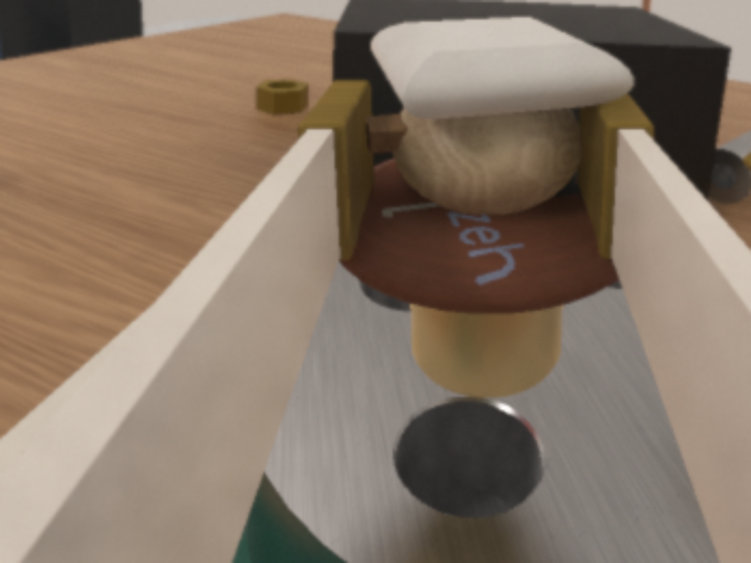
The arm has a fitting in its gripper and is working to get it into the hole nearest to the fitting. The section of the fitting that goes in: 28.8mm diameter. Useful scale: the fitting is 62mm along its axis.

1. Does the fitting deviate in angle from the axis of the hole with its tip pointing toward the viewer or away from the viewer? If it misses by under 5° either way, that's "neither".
neither
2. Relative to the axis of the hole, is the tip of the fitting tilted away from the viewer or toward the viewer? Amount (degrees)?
Away, 1°
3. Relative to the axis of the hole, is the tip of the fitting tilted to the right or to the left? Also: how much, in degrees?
Right, 4°
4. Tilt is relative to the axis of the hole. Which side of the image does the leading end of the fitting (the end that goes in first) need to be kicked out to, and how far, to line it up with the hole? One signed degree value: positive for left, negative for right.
4°
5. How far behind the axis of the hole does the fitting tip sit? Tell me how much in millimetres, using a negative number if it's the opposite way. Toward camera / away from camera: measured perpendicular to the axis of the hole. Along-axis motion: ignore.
1.5
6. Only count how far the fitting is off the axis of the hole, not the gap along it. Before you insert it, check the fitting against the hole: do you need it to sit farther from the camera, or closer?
Closer
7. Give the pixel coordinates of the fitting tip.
(486, 347)
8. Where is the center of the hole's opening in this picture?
(469, 450)
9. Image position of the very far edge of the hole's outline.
(473, 399)
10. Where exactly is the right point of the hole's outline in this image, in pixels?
(541, 457)
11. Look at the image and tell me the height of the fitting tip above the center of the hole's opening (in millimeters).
22.9 mm
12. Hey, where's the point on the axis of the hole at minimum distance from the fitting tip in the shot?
(476, 351)
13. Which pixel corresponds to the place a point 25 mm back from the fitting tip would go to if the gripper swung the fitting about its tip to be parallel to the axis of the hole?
(495, 229)
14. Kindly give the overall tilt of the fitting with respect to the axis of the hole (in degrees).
4°
